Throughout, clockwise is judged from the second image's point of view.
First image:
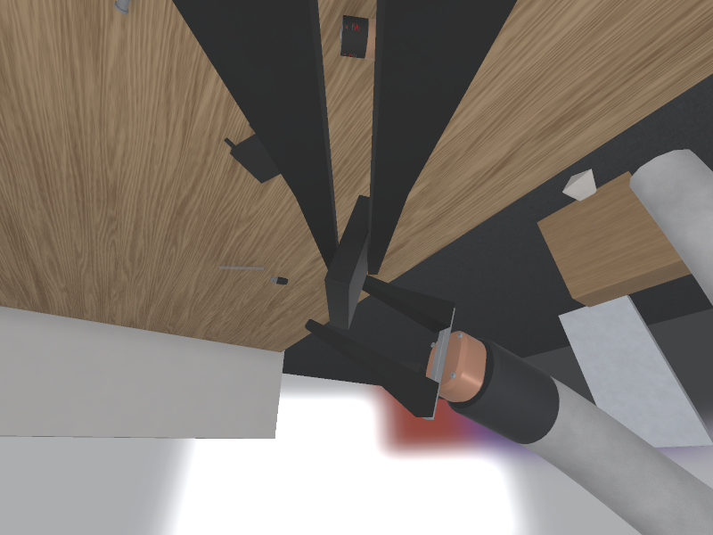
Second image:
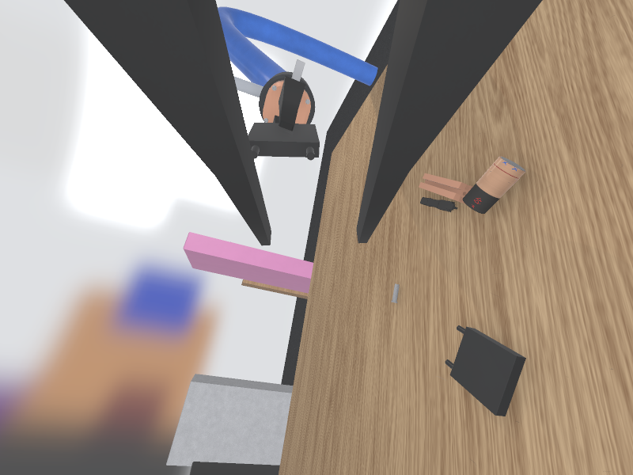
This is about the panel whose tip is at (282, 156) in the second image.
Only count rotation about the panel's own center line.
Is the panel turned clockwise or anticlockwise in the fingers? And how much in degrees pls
anticlockwise, 18.1°
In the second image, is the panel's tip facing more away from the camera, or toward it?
toward
